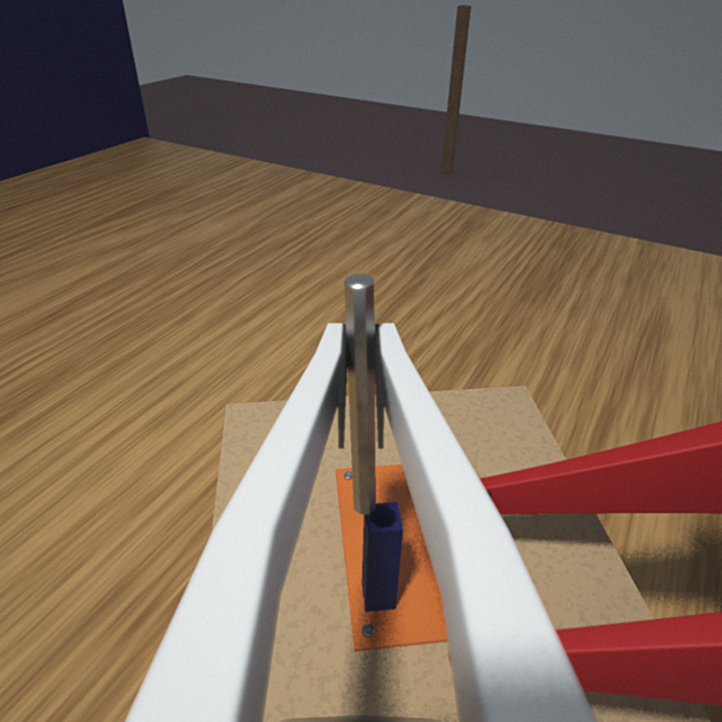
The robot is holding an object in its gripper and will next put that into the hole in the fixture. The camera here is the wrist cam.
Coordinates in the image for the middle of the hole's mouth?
(383, 516)

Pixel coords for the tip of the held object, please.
(364, 506)

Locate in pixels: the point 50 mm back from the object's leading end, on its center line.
(361, 380)

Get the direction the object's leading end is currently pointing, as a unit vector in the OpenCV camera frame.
[0.02, 0.83, 0.56]

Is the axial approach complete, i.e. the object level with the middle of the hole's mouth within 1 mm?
no

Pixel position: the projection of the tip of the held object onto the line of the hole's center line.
(383, 510)

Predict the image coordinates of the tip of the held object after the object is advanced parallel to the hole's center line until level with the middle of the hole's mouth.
(364, 512)

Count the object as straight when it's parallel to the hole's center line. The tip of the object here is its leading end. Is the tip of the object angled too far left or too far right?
Too far right

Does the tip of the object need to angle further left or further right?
Further left

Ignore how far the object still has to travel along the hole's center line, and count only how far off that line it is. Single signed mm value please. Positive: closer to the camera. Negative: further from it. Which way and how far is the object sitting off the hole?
-1.3

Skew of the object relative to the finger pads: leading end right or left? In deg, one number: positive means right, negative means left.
1

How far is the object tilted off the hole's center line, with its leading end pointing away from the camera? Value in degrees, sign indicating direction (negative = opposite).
-2

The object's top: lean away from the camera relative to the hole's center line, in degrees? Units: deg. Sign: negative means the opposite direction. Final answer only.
2

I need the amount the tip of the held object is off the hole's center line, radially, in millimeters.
6.2 mm
